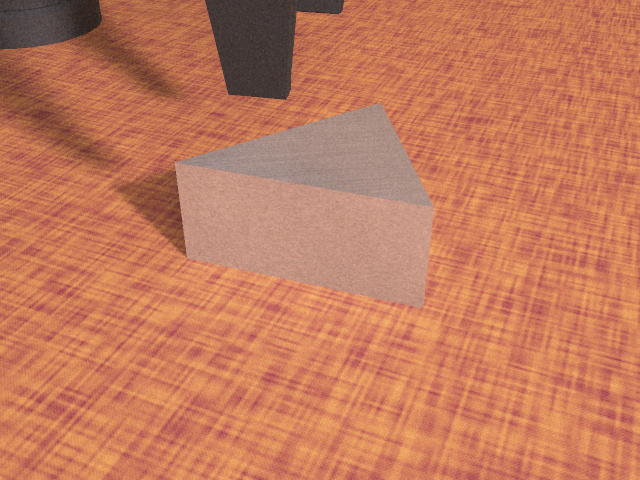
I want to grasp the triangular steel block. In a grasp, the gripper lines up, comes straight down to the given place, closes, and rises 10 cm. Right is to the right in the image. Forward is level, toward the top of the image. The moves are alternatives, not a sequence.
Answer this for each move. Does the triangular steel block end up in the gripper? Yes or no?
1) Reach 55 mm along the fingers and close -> No
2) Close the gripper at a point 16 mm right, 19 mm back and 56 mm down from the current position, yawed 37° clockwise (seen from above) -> No
